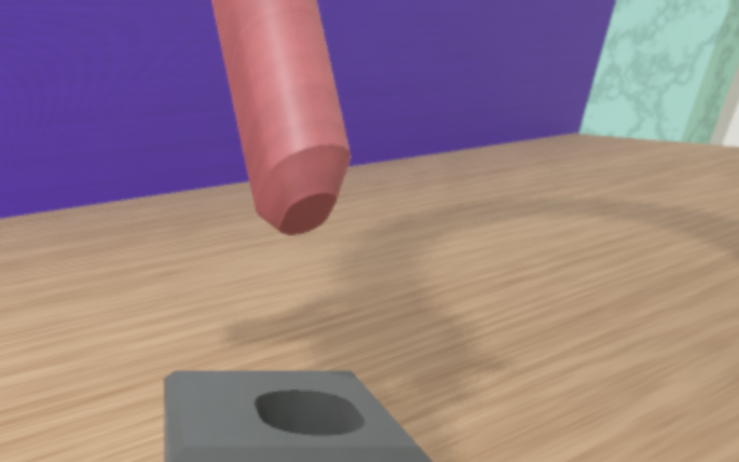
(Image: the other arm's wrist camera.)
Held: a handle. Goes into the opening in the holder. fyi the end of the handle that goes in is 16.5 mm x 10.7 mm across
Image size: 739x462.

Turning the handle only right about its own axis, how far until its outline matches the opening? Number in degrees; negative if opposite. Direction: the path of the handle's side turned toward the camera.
-6

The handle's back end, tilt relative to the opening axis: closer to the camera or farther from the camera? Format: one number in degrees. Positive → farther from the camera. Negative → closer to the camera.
30

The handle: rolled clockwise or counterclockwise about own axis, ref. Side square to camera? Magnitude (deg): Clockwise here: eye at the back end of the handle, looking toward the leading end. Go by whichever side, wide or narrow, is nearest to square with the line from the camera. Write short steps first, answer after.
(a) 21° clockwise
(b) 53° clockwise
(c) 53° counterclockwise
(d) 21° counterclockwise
Across its leading end, its midline runs from [283, 219] to [331, 211]
Square to the camera, that would run from [282, 223] to [332, 206]
So it's rolled about 21° counterclockwise
Answer: d

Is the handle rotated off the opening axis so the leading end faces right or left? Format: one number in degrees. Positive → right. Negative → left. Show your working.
Leading end at [307, 215]
20 mm back along its center line: [276, 68]
If it were straight, that would be at [325, 23]
The difference has a component of 49.2 px left
At about 8.34 px/mm, that's 49.2 / 8.34 = 5.9 mm
Its back end leans asin(5.9 / 20) = 17° that way, so its leading end points right
Answer: 17
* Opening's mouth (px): [307, 410]
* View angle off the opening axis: 72°
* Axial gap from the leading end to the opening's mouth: 25.8 mm
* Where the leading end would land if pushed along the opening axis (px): [288, 410]
